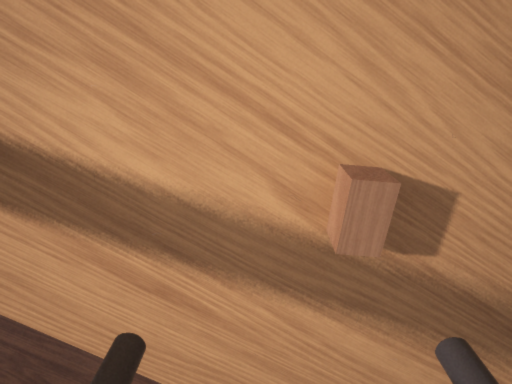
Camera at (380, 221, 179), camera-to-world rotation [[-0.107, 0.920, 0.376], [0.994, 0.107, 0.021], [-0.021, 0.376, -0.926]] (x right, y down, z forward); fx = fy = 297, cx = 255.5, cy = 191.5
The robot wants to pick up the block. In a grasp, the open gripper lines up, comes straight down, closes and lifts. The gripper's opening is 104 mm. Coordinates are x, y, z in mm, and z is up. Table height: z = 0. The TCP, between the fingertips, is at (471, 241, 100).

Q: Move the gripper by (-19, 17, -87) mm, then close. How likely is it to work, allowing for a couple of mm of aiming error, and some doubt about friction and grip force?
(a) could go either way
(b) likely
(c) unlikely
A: b

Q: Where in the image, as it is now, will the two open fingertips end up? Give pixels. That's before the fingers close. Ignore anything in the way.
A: (223, 202) and (394, 203)

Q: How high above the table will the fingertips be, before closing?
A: 12 mm
